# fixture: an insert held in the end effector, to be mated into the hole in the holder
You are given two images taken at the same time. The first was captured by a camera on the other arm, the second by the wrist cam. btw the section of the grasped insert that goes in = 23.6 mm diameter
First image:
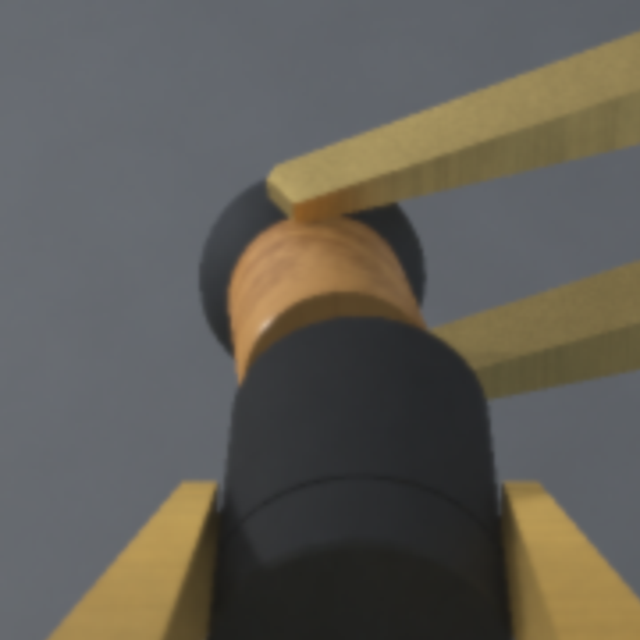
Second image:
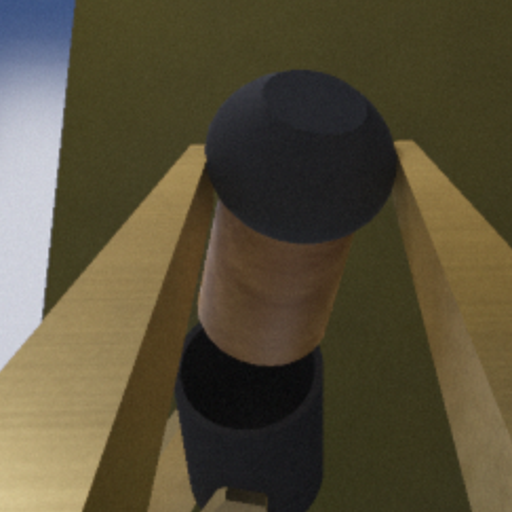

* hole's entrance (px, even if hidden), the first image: (360, 424)
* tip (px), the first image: (340, 381)
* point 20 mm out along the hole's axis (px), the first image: (360, 326)
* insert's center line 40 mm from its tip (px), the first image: (311, 272)
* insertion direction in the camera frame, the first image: [0.00, 0.54, -0.84]
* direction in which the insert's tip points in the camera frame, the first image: [0.11, 0.35, -0.93]
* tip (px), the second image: (261, 315)
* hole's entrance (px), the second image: (248, 367)
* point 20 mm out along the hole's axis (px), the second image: (242, 300)
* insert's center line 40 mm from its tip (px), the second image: (304, 141)
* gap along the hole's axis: 12.6 mm
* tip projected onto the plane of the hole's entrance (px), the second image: (264, 355)
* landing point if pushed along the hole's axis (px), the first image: (339, 446)

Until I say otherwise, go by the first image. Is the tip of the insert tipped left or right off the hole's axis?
right

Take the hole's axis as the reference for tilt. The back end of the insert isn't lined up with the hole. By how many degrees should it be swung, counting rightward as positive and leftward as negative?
+6°

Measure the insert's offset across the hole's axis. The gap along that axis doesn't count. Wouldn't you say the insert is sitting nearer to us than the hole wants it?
No

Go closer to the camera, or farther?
Closer.

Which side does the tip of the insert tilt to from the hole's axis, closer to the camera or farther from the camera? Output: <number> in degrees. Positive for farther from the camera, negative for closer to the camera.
-12

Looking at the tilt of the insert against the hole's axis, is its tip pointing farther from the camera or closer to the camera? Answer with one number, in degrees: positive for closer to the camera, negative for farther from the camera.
+12

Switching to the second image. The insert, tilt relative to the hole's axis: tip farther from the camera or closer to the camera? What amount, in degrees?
closer, 6 degrees

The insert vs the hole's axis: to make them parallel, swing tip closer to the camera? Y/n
no
